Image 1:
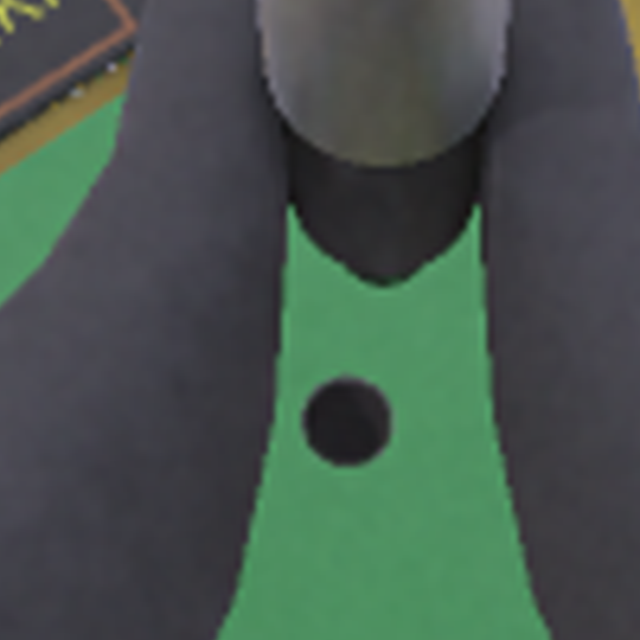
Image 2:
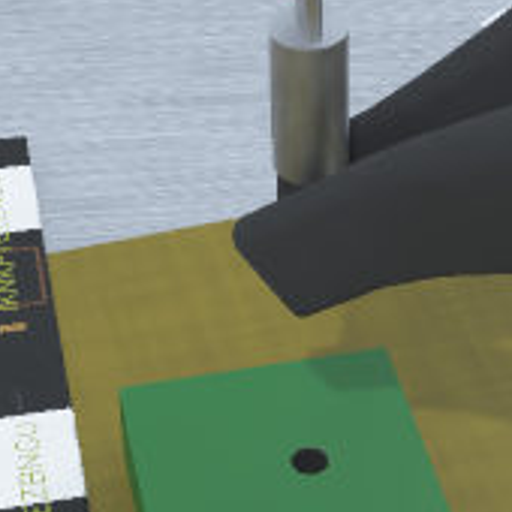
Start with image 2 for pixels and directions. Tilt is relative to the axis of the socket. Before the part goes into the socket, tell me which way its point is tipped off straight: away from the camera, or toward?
Away

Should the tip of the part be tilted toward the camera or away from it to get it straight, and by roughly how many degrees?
Toward the camera, 3°
